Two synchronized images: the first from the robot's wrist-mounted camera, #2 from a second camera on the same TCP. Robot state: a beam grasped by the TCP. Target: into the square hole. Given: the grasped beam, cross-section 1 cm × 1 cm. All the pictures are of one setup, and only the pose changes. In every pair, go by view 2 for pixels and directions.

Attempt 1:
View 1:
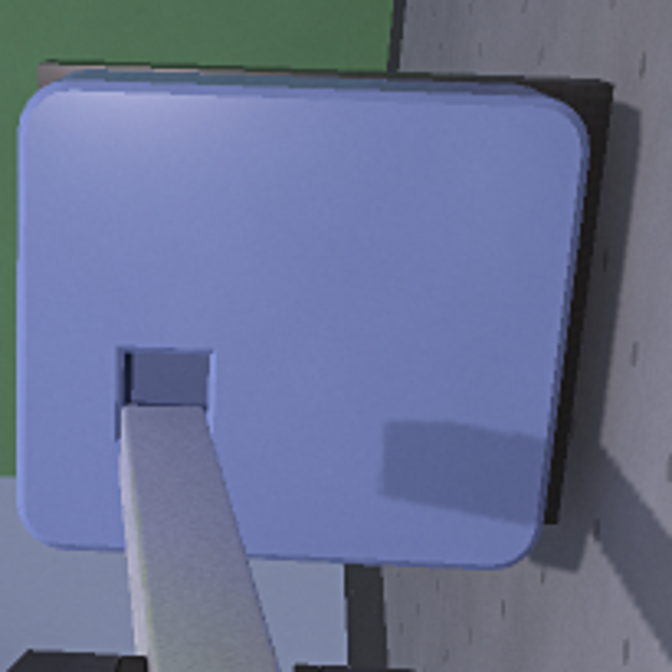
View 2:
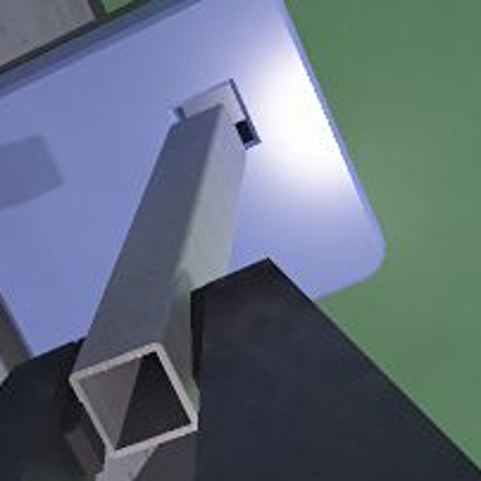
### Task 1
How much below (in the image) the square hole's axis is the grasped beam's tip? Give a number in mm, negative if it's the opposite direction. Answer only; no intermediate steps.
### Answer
-1.4
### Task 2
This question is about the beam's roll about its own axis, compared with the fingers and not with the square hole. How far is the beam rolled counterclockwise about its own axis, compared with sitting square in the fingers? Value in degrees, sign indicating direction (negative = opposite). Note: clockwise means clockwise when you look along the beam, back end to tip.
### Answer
0.0
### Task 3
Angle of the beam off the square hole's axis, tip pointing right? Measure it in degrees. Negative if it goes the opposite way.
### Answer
5.2
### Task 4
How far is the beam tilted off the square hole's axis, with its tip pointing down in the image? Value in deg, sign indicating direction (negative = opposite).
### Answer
-2.3
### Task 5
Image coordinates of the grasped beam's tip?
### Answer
[208, 141]
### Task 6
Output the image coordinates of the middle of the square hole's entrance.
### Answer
[213, 125]
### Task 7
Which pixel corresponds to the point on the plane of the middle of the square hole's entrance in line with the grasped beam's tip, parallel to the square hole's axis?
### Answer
[206, 118]
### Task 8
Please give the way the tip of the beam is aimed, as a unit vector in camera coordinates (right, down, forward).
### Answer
[0.16, -0.40, 0.90]

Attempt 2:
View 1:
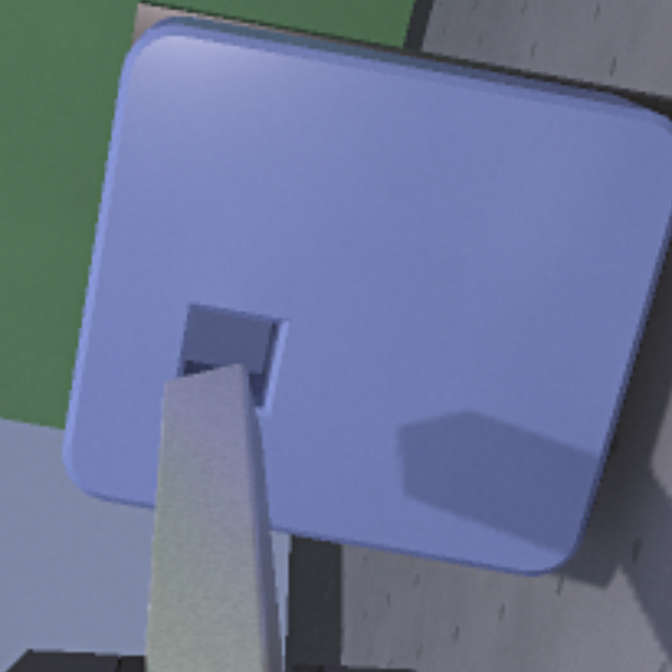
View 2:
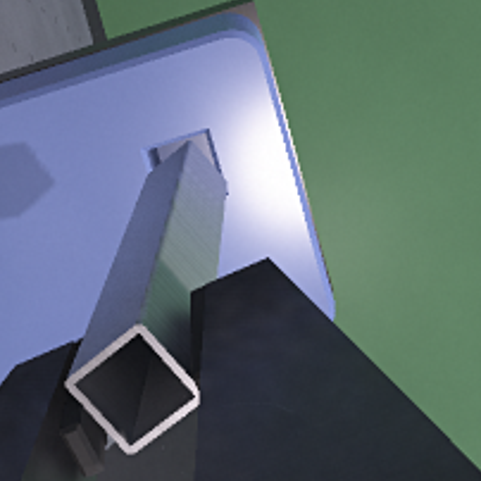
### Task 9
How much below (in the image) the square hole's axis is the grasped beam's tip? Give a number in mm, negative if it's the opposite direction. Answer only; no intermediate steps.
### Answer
-2.8
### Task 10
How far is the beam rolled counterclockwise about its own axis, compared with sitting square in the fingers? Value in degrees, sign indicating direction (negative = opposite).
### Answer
15.8
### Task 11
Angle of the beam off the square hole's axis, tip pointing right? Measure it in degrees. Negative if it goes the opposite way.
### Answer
2.2
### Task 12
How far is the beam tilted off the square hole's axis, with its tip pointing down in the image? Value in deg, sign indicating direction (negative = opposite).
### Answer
1.9
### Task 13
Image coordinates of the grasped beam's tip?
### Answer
[186, 180]
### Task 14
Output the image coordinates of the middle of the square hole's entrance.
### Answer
[184, 171]
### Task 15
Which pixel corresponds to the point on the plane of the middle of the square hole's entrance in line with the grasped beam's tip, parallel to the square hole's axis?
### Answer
[188, 156]
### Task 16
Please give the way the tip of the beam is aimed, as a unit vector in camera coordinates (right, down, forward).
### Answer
[0.13, -0.32, 0.94]

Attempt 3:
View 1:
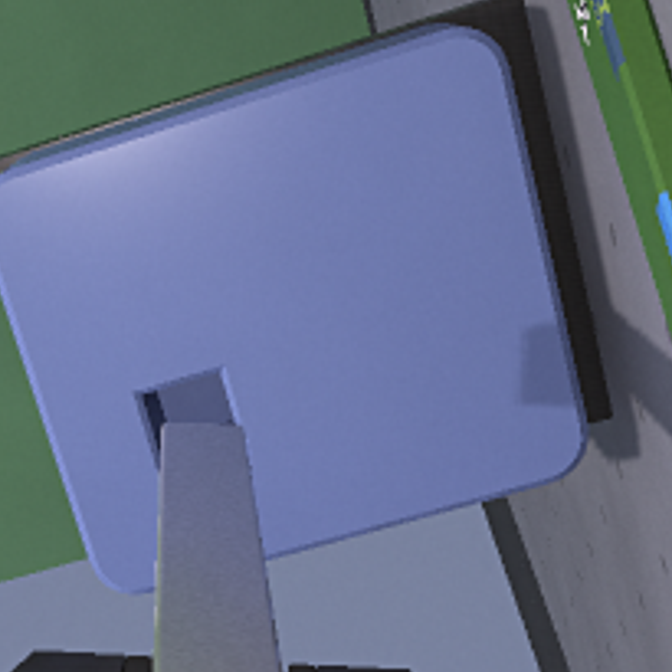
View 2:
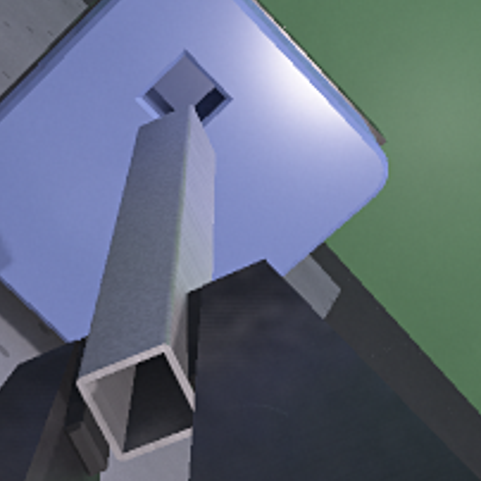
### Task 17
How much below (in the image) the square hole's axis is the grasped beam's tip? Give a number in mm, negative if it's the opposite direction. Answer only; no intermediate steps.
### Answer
2.0
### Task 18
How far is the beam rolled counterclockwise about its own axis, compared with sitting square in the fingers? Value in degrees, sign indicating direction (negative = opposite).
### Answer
0.0
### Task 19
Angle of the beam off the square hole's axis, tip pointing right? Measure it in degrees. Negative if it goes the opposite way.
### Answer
1.8
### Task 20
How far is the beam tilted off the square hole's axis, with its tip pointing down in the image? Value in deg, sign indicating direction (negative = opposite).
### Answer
-1.8
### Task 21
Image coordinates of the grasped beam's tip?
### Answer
[176, 142]
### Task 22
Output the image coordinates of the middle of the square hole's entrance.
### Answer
[183, 98]
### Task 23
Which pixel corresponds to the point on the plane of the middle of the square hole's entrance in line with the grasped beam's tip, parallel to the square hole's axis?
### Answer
[177, 109]
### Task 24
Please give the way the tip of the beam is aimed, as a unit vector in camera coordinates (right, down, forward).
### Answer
[0.10, -0.40, 0.91]
